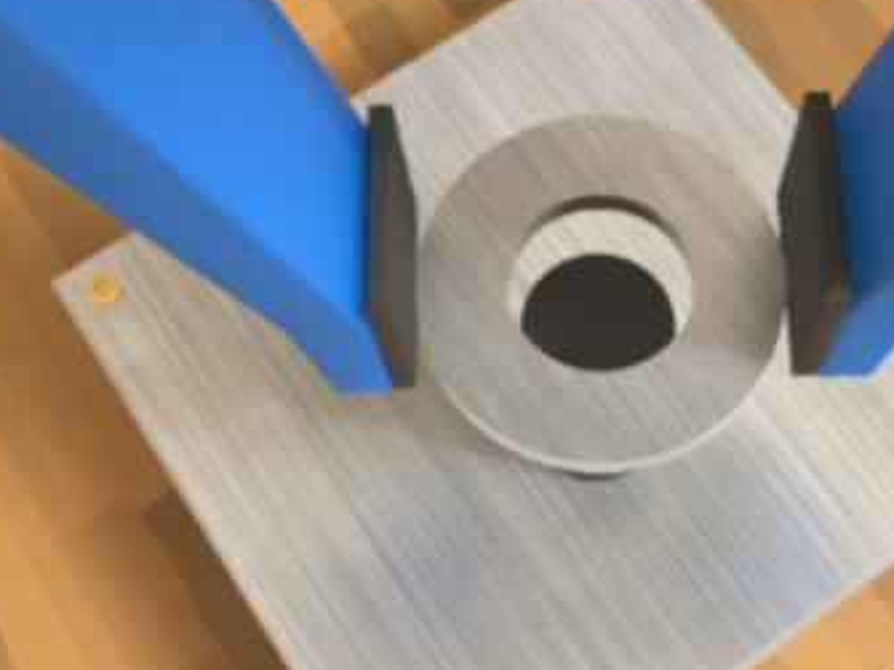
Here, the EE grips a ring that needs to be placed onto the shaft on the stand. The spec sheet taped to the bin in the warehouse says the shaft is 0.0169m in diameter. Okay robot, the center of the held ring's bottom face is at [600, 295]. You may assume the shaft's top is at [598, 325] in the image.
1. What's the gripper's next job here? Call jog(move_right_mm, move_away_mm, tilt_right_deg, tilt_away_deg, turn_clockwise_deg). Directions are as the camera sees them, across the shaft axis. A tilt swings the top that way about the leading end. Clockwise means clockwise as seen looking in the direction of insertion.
jog(-0.1, -0.5, 0, 0, 0)
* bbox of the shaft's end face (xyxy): [519, 252, 676, 401]
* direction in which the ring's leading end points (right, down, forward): [0.01, 0.36, 0.93]
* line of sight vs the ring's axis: 19.8 degrees
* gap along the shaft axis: 8.4 mm
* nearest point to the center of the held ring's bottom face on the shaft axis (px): [598, 299]
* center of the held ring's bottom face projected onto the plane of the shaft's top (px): [599, 321]
